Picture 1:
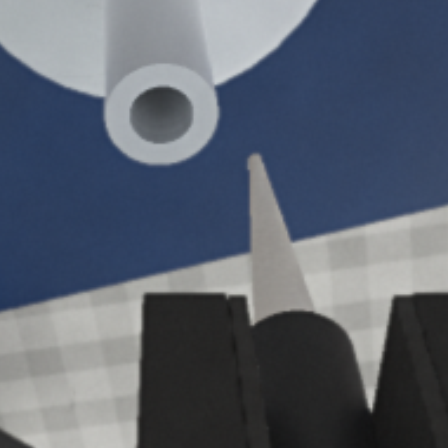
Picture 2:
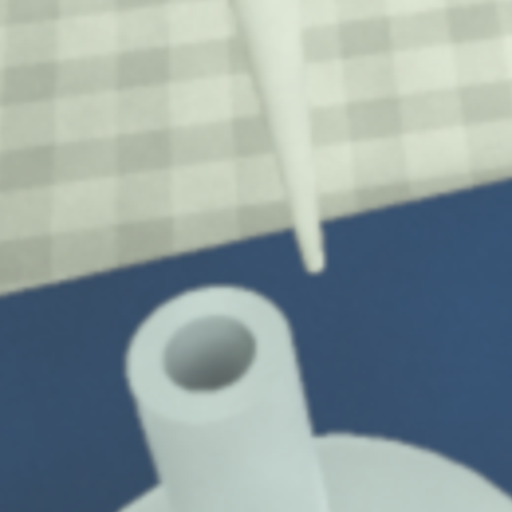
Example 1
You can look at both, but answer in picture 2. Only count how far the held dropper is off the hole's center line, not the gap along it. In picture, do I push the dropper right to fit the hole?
No
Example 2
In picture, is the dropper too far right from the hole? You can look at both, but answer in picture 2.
Yes
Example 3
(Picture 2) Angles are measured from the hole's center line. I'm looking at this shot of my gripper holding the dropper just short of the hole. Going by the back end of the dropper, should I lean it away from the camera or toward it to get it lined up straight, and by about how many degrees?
Toward the camera, 6°
